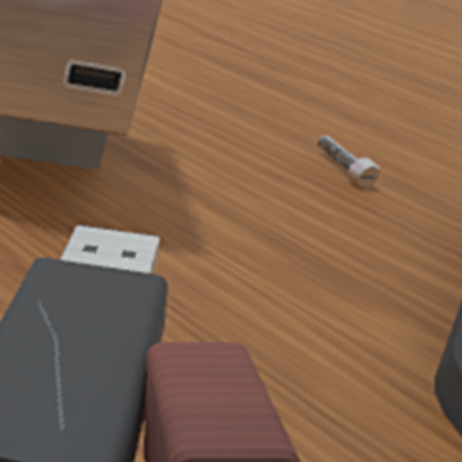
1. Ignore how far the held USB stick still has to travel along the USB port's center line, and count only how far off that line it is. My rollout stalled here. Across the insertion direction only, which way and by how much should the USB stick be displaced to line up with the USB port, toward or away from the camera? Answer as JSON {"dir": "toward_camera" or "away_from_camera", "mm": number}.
{"dir": "away_from_camera", "mm": 4.6}
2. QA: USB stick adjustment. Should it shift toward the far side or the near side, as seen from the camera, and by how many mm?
Far side, 4.6 mm
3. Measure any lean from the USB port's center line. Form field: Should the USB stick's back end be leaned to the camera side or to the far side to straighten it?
The back end should be leaned 6° to the far side.
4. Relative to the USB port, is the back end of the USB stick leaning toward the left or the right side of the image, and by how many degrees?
Toward the left side, 16 degrees
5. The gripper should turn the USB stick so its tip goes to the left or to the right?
So the tip goes to the left.
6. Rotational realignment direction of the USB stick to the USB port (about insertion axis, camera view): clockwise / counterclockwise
clockwise
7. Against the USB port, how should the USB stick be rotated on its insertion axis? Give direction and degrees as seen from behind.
Clockwise 11°
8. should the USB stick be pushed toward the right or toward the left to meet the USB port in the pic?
toward the right
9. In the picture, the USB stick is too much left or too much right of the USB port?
Too much left
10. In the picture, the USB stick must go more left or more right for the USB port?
More right
